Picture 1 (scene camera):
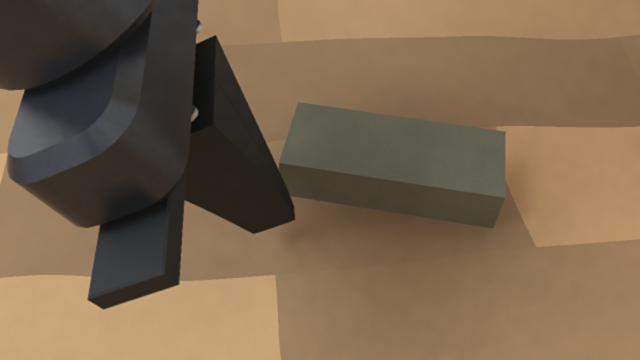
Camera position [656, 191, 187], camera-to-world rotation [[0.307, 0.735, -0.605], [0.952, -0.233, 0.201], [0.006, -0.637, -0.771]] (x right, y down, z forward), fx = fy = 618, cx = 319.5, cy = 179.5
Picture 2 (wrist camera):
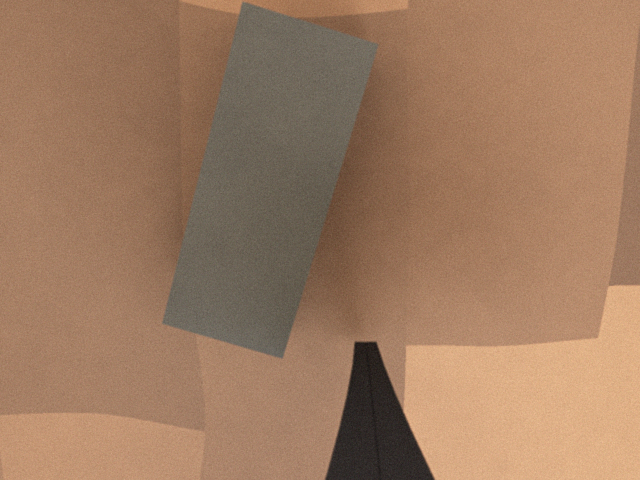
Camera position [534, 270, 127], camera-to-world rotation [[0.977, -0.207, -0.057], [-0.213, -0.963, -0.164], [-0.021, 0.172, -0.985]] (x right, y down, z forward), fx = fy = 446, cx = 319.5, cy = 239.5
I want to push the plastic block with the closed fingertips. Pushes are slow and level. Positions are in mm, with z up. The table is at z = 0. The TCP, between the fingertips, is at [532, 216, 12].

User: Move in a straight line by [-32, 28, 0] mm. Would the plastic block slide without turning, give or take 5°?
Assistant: No.

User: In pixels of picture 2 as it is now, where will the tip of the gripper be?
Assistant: [224, 285]

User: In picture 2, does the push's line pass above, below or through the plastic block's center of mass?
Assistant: Below it
